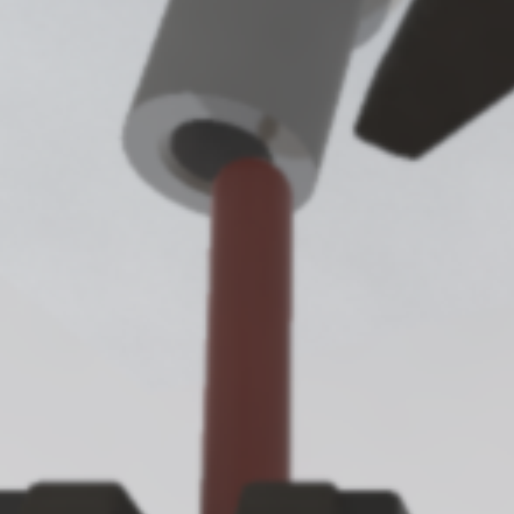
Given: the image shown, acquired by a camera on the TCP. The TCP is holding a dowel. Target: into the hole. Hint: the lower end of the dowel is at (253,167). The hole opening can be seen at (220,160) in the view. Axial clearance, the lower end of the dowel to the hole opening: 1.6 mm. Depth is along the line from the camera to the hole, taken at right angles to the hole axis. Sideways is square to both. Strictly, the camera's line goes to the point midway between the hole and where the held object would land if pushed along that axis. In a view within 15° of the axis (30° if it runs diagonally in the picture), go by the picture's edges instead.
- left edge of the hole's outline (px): (167,143)
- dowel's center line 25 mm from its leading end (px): (247,433)
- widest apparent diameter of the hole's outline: 109 px
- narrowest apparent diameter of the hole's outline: 64 px
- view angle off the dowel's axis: 50 deg
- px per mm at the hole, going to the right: 13.3
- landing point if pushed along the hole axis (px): (257,152)
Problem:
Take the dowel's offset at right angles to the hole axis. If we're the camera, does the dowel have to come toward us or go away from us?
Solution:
away from us
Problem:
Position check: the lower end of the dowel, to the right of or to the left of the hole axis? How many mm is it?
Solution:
right, 2.6 mm
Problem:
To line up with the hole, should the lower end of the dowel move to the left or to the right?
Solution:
left
